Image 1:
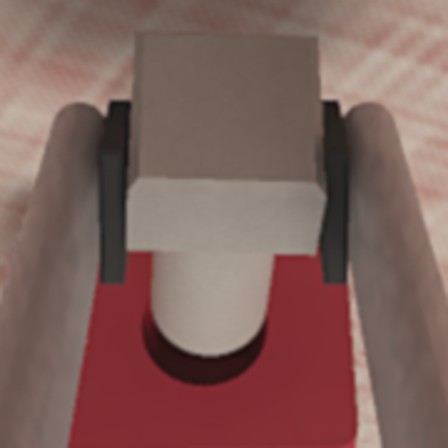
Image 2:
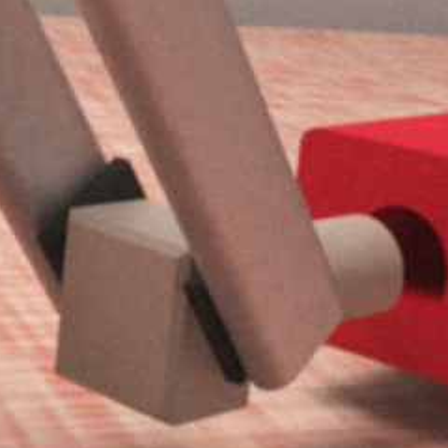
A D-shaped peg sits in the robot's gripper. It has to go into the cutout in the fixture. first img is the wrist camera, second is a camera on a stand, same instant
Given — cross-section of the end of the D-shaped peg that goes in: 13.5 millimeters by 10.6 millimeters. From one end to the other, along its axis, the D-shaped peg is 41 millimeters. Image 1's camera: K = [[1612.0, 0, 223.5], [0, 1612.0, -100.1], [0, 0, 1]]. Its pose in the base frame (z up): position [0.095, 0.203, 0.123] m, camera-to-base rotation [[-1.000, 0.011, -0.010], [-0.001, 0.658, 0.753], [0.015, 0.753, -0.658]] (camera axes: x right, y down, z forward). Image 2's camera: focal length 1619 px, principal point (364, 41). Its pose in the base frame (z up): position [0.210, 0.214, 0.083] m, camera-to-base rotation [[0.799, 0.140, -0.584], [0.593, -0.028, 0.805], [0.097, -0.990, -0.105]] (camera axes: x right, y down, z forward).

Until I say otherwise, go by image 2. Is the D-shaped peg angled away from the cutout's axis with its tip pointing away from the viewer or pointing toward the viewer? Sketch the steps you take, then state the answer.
Tip at (362, 268)
30 mm back along its center line: (191, 301)
If it were straight, that would be at (200, 306)
The difference has a component of 8.6 px away from the viewer
At about 6.61 px/mm, that's 8.6 / 6.61 = 1.3 mm
Its back end leans asin(1.3 / 30) = 2° that way, so its tip points toward the viewer
Final answer: toward

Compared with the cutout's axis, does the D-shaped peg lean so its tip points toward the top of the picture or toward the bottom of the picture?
down
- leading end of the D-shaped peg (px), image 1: (208, 301)
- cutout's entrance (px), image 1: (204, 326)
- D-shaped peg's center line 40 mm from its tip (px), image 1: (226, 113)
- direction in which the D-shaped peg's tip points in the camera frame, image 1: [-0.05, 0.65, 0.76]
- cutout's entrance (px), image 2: (398, 264)
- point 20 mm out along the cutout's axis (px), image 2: (301, 288)
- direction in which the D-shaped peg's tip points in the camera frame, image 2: [0.63, -0.01, 0.78]
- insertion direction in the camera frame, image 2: [0.59, -0.03, 0.80]
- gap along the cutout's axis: 7.1 mm
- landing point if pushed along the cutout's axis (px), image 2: (394, 260)
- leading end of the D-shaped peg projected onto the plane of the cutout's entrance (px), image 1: (209, 329)
